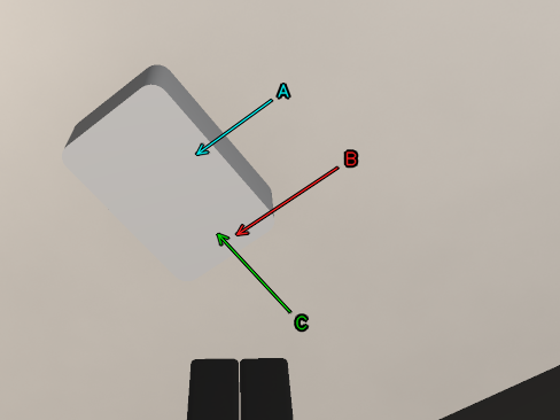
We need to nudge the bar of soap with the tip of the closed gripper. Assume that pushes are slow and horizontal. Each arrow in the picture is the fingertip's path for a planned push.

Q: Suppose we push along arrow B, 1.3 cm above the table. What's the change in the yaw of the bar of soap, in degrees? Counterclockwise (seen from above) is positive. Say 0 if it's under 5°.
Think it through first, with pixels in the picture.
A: The push goes from [337, 167] to [237, 234].
In the picture, it goes mostly left.
The center of mass is at [172, 177].
The push's line passes below the center of mass.
Pushing left, below the center of mass, turns it clockwise.
Answer: -27
